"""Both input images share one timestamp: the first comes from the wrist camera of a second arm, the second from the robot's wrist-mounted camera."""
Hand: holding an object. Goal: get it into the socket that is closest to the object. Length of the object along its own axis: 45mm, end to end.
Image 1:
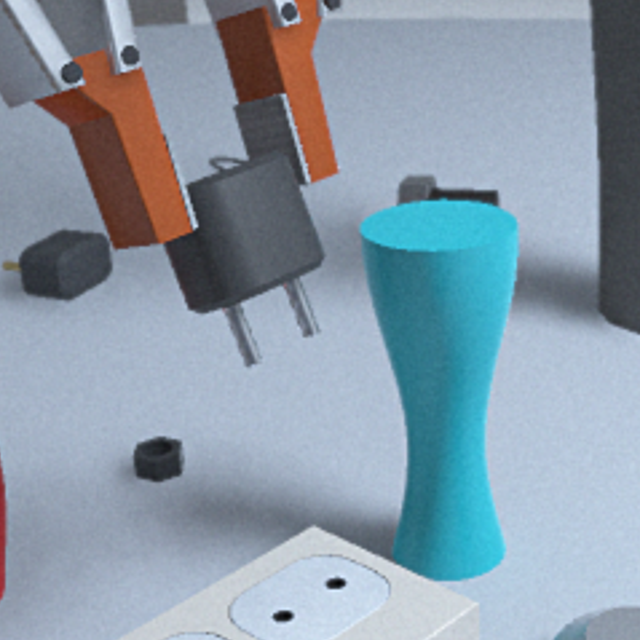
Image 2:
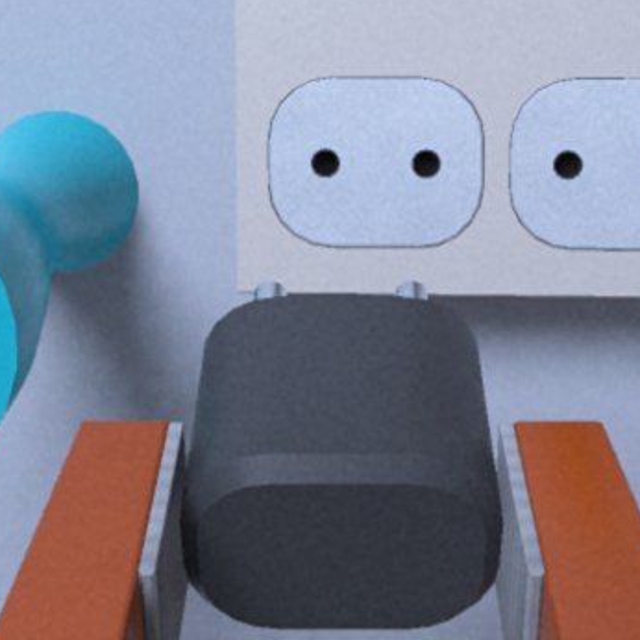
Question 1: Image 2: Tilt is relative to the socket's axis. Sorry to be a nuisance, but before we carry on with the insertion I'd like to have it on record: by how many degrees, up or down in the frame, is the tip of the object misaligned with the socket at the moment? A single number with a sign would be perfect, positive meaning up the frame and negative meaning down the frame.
+23°

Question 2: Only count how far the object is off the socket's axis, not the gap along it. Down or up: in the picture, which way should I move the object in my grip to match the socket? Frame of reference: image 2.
up

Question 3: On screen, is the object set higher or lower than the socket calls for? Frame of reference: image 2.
lower

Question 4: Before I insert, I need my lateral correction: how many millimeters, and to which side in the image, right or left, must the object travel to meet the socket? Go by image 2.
4.9 mm, right

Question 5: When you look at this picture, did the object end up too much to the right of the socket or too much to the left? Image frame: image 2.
left

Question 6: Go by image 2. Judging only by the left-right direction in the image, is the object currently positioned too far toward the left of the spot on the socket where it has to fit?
Yes
